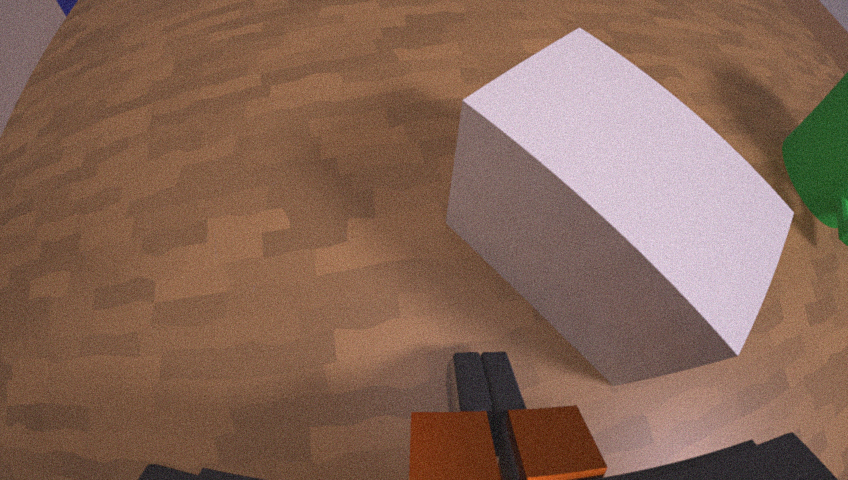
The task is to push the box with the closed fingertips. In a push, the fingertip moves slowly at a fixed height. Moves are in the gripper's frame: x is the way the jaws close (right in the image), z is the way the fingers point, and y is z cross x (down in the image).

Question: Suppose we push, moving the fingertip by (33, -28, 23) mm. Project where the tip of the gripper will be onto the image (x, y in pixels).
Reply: (563, 272)

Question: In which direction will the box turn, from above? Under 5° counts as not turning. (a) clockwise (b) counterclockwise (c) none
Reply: c
